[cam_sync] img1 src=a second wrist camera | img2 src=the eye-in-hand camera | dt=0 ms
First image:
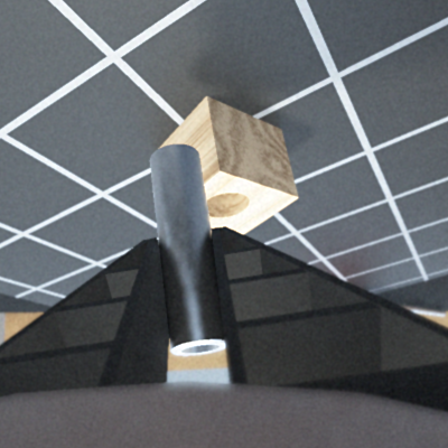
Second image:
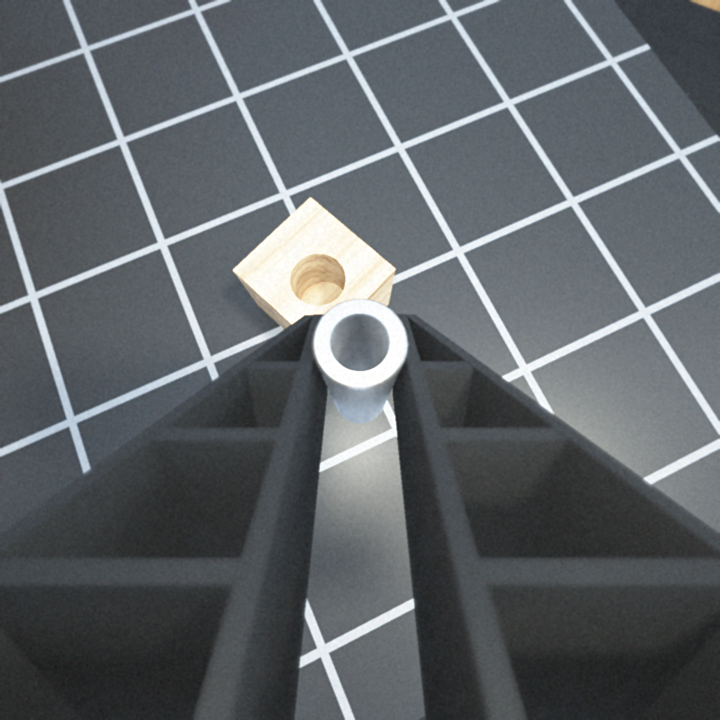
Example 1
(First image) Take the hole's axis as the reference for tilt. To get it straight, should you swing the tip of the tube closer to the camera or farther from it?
farther
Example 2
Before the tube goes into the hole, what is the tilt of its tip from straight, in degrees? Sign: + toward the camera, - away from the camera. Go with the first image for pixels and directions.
+2°
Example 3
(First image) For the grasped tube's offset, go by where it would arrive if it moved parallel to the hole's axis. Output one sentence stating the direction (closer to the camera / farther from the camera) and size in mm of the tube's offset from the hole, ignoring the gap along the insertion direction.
The tube is 35.3 mm closer to the camera.
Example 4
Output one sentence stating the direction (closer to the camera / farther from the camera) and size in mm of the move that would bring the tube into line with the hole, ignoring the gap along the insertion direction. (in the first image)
Move it 35.3 mm farther from the camera.
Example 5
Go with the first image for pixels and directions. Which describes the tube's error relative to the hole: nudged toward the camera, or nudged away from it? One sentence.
It's nudged toward the camera.
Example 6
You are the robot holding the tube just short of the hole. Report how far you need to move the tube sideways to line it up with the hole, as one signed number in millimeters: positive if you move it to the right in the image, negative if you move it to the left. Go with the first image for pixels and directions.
+13.0 mm
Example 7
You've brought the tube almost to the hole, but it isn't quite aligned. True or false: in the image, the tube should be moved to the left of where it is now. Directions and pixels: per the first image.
False
